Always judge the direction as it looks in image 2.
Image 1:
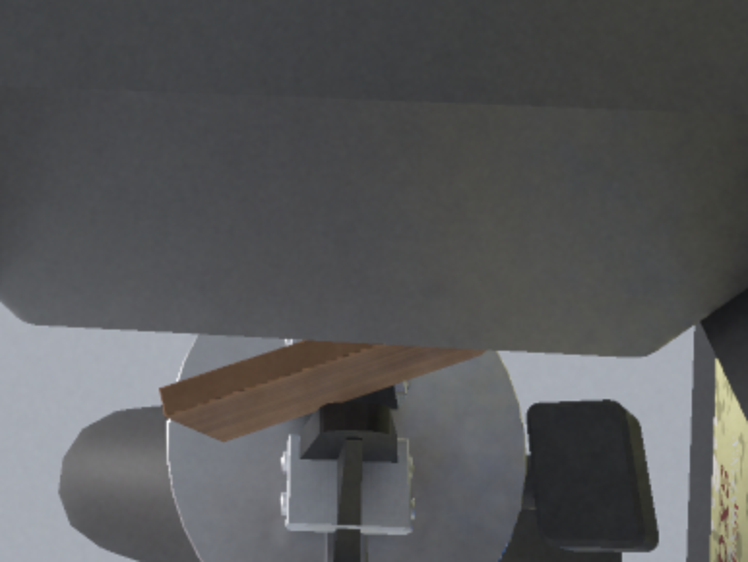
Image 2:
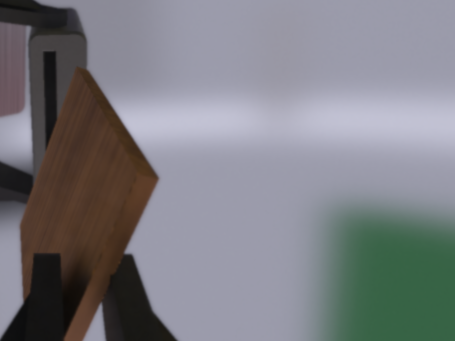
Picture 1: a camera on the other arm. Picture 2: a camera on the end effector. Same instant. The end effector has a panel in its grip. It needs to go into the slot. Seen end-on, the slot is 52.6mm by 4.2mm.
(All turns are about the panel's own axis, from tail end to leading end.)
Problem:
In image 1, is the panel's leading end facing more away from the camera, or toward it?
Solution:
toward
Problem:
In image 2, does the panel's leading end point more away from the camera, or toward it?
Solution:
away
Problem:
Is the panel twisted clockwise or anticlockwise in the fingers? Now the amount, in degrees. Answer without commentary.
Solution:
clockwise, 19°
